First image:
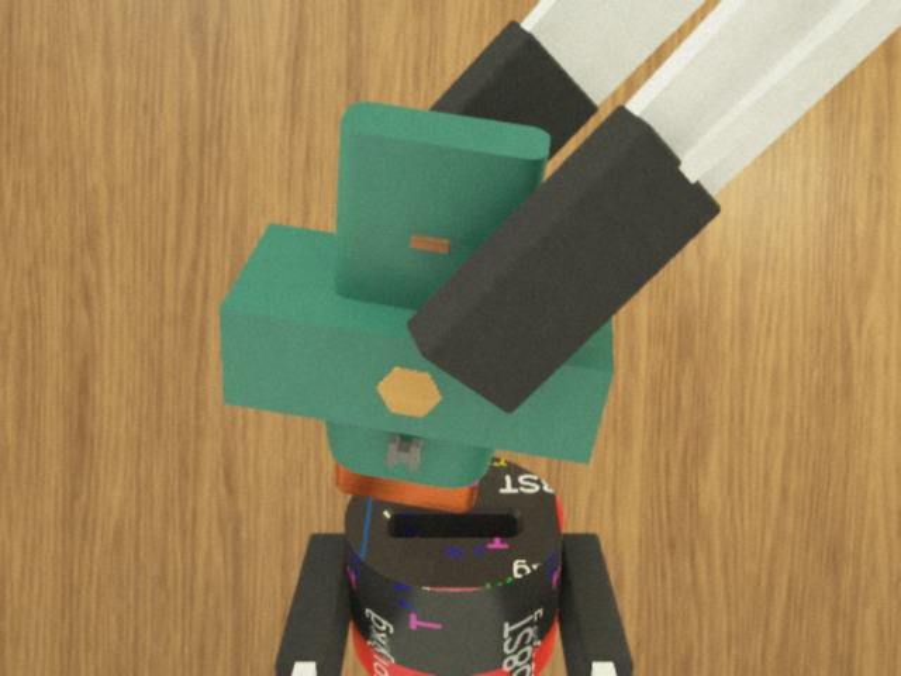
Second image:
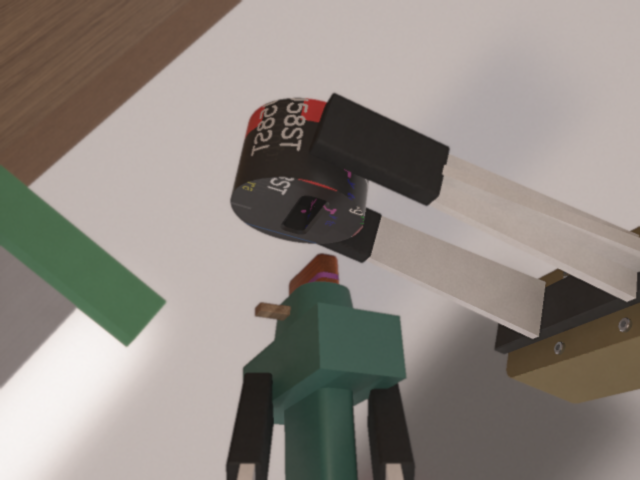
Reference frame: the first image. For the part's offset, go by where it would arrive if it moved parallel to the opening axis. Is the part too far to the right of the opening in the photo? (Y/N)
N

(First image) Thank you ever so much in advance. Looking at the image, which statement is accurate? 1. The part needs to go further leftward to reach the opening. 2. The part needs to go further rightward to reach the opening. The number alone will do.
2

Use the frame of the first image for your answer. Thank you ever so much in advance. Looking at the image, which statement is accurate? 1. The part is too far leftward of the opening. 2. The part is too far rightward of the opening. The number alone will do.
1

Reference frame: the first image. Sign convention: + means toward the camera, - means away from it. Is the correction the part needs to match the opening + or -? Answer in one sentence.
The correction is -.

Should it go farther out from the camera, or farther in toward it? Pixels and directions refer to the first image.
Farther out from the camera, 8 mm.

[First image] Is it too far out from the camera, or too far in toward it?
Too far in toward the camera, 8 mm.

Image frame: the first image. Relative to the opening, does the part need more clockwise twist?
No.

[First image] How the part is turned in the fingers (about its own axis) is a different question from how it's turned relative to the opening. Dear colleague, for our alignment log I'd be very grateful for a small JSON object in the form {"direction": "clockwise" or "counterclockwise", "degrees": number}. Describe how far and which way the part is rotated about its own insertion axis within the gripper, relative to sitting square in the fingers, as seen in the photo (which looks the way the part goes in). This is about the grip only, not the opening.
{"direction": "clockwise", "degrees": 26}

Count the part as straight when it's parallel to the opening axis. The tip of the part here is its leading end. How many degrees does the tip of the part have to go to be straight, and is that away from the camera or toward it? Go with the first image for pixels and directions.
9°, toward the camera

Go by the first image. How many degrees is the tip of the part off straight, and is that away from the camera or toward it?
9°, away from the camera

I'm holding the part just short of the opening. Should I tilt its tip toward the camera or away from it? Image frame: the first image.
Toward the camera.

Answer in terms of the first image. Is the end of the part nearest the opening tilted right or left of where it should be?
left
